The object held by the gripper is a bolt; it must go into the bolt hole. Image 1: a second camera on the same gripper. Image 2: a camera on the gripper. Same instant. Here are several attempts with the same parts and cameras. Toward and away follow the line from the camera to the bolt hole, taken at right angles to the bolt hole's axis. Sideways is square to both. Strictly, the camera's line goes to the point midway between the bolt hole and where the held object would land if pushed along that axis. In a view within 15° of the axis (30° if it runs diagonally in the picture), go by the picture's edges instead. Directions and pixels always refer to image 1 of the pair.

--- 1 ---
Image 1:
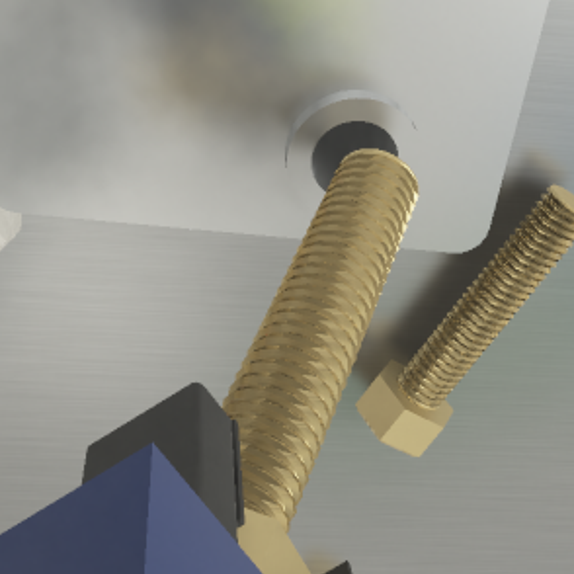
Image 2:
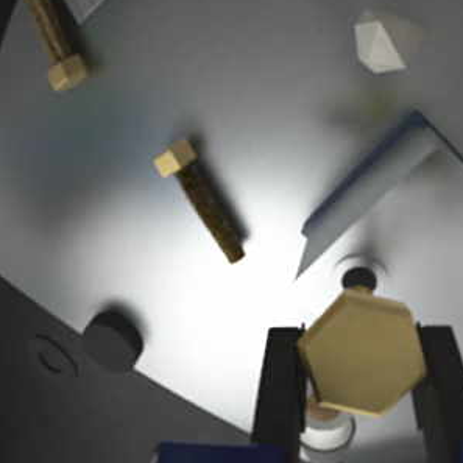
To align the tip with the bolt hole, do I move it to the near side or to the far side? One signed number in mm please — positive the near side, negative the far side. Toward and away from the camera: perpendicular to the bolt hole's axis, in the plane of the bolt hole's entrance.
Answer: -0.7
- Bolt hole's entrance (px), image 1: (354, 161)

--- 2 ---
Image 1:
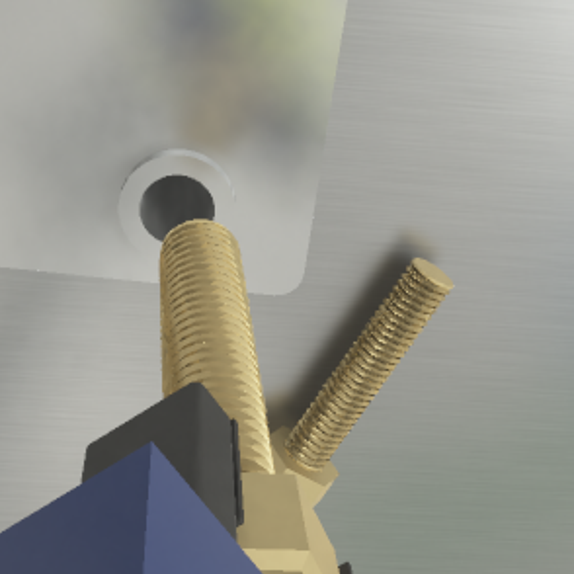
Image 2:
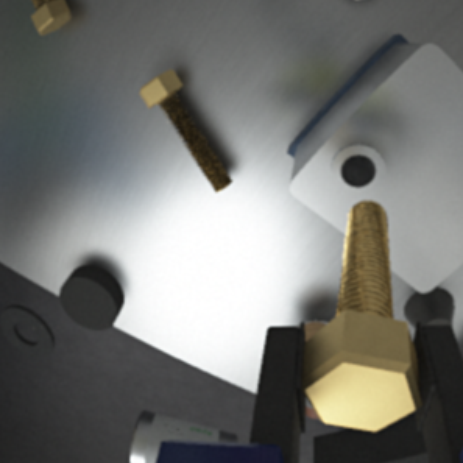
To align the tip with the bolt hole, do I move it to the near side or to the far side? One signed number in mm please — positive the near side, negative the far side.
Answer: -4.0
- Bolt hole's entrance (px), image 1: (177, 210)

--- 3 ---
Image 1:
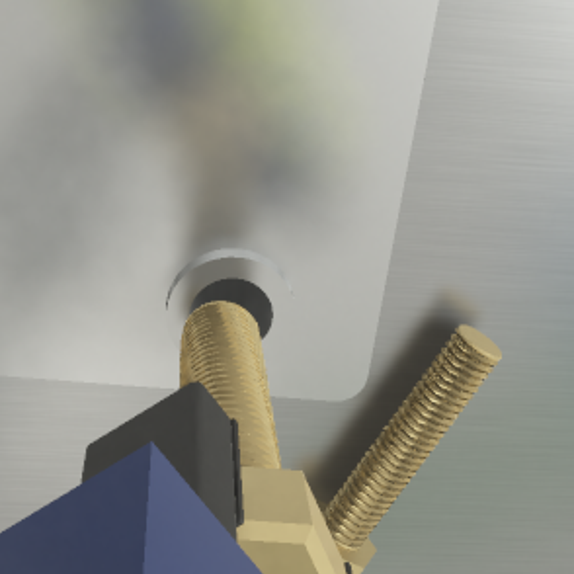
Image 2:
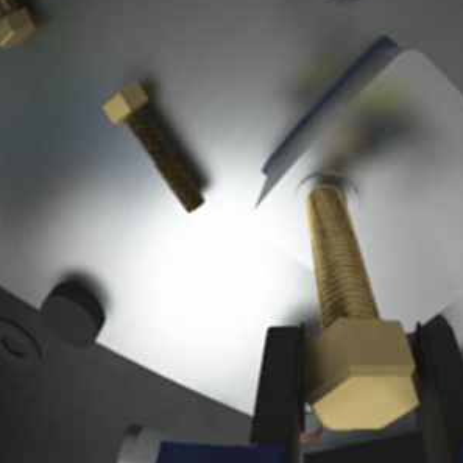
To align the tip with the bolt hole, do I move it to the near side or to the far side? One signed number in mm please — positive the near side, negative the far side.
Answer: +1.4
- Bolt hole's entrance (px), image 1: (231, 316)

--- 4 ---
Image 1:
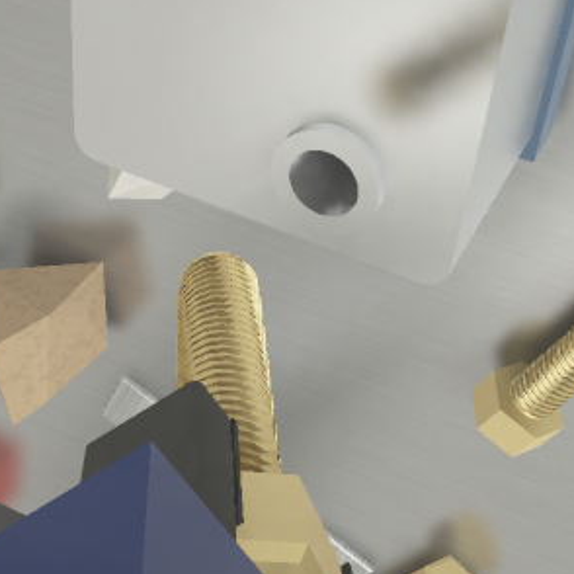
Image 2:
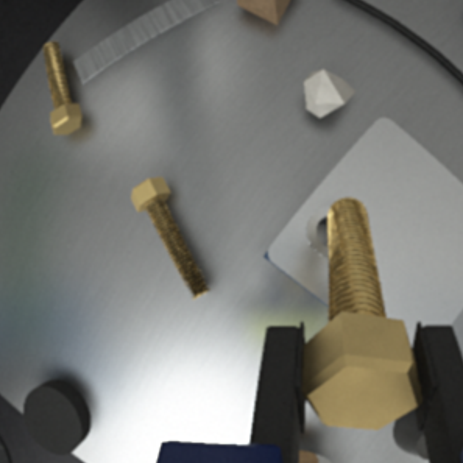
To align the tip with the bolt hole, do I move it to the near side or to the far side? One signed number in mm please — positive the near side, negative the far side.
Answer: +2.8
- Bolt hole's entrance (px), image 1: (323, 183)

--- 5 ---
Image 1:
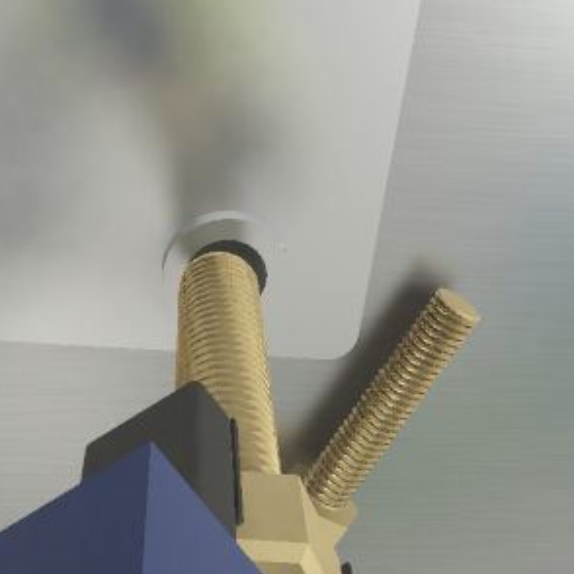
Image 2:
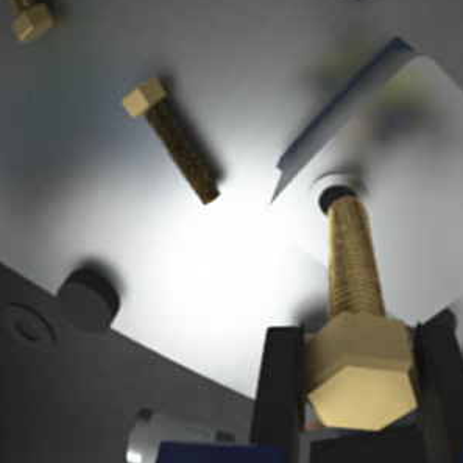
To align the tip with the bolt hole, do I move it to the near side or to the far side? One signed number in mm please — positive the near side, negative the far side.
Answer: -2.8
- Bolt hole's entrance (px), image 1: (226, 277)
